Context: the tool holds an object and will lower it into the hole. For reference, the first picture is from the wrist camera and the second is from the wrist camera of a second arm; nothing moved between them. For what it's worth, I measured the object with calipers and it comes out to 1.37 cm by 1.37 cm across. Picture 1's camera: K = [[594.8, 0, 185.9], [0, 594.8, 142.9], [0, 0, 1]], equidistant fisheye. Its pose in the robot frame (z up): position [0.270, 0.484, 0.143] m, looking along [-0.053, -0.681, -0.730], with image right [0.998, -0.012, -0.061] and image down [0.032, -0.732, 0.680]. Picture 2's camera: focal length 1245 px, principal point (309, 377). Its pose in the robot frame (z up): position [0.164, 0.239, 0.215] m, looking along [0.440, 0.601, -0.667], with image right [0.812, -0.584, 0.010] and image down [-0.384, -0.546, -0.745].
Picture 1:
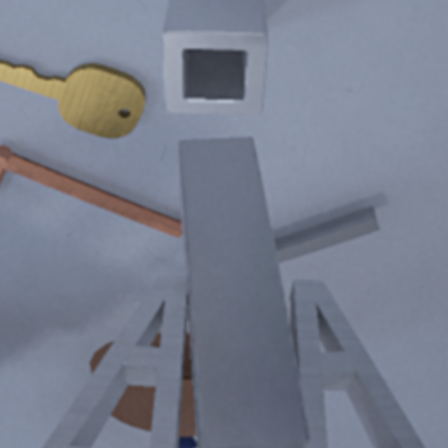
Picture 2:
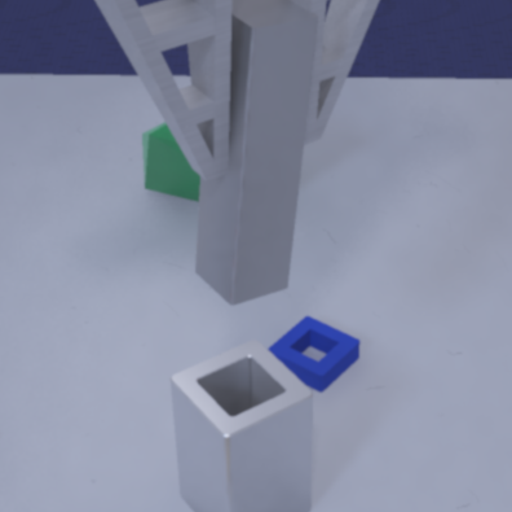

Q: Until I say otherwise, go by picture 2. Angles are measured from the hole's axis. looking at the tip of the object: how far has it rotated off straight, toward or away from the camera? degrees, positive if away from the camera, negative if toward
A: -3.7°
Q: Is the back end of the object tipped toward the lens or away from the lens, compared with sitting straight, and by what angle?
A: Away from the lens, 3.7°
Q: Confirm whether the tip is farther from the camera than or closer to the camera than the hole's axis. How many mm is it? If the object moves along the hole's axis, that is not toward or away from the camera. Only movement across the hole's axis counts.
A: farther, 0.4 mm
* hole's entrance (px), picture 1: (214, 76)
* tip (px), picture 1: (215, 165)
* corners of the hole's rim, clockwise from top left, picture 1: (182, 48), (247, 50), (244, 101), (183, 99)
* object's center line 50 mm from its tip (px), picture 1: (247, 423)
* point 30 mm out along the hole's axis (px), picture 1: (210, 173)
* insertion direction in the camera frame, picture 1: [0.06, -0.68, 0.73]
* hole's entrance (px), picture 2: (241, 385)
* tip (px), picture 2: (241, 279)
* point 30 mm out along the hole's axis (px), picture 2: (237, 271)
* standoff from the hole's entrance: 27.8 mm
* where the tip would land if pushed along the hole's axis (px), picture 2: (244, 383)
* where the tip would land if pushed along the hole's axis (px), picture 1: (218, 76)
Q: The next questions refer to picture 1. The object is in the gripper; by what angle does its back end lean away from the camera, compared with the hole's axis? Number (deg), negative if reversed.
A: -0.2
